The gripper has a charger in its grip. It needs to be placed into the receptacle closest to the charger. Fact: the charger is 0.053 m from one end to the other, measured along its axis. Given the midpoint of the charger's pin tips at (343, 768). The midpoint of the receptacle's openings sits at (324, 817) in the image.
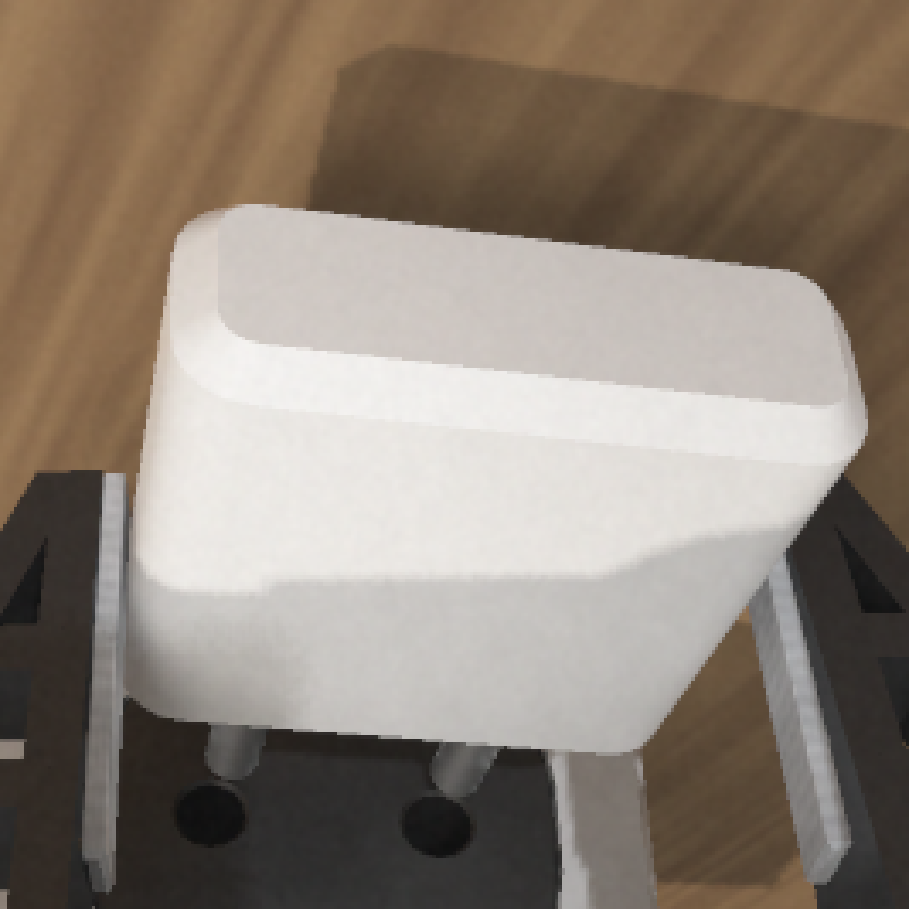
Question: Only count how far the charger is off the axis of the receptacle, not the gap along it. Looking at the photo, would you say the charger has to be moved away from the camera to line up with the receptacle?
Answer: No

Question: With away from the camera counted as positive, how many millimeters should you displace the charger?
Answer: -3.6 mm

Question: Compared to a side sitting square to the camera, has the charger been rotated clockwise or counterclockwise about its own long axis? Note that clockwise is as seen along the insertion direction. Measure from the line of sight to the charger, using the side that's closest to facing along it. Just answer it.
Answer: counterclockwise

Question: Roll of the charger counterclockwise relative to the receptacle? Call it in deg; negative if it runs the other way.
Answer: 2

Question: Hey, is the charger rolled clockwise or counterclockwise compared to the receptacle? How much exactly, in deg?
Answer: 2 deg counterclockwise

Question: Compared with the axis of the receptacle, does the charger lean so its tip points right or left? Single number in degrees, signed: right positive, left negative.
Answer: -6

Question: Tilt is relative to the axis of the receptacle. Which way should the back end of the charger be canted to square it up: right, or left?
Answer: It should be canted left.

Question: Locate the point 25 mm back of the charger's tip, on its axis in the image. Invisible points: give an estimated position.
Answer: (415, 596)

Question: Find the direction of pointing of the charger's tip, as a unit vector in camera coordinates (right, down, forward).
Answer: [-0.16, 0.50, 0.85]

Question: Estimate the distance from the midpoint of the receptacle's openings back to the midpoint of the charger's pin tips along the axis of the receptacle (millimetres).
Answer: 2.5

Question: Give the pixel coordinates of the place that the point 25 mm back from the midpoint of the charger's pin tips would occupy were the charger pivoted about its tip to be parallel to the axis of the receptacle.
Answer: (376, 590)

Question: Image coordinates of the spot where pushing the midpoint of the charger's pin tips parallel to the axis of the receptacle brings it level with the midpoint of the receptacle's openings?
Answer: (340, 782)
